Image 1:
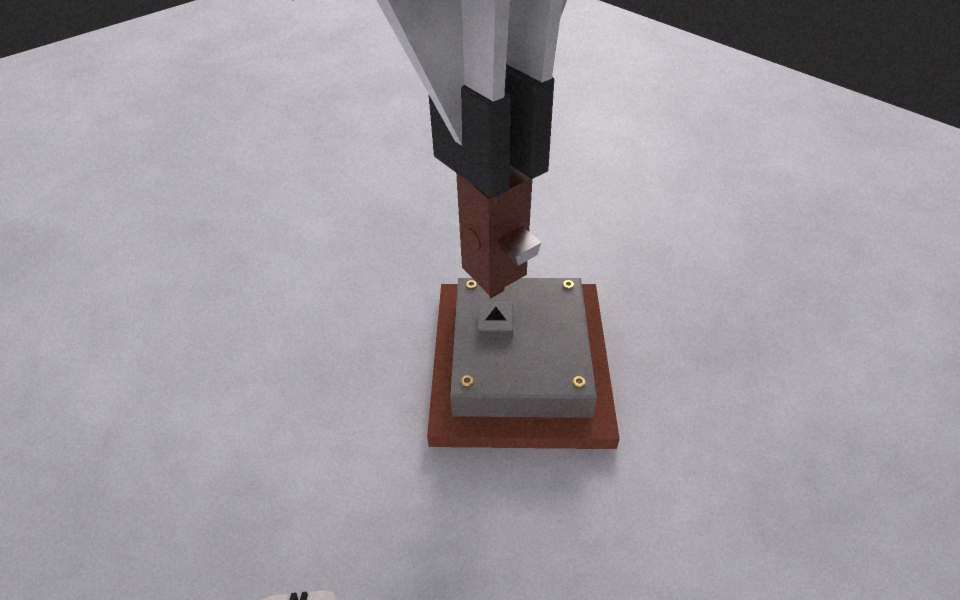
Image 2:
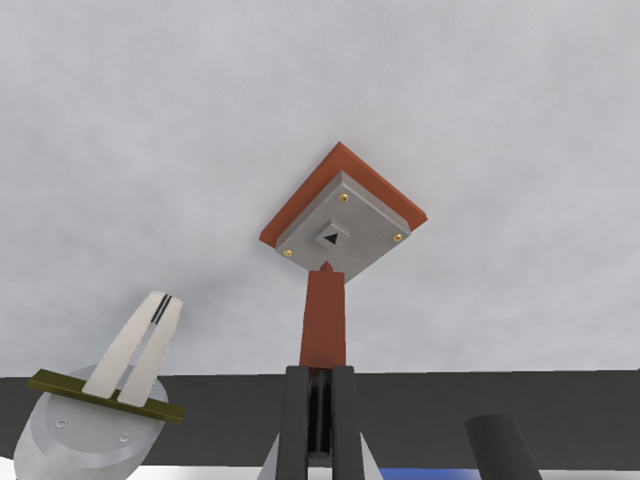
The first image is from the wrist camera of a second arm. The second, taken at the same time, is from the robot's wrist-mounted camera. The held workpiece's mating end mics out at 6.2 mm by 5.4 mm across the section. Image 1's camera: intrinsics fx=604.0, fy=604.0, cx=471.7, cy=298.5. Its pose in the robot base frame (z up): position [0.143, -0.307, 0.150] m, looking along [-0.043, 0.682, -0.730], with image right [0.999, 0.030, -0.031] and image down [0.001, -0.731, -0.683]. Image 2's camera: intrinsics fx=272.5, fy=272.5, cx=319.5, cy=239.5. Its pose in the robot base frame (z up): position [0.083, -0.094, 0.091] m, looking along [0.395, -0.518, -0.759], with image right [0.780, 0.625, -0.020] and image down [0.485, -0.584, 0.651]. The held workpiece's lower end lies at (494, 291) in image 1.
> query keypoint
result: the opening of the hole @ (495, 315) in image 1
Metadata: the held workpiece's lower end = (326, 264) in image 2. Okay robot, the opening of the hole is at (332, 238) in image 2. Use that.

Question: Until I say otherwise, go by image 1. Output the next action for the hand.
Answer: Swing the held workpiece's tail end 3° away from the camera, pivoting on its tip. Twist it 37° clockwise, as seen from its tail end. Move the held workpiece 0.5 mm right and 3.6 mm away from the camera. Then slide it straight in.
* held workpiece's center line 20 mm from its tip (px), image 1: (494, 250)
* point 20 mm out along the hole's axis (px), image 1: (495, 276)
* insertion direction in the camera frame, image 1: [0.03, 0.68, 0.73]
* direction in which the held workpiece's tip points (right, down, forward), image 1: [0.03, 0.64, 0.77]
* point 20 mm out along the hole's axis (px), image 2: (332, 267)
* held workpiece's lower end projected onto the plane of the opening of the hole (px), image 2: (326, 242)
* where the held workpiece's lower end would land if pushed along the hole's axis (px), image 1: (494, 323)
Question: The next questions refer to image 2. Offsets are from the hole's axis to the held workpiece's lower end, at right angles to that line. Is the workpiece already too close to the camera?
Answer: No
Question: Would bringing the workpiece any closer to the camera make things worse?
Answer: No
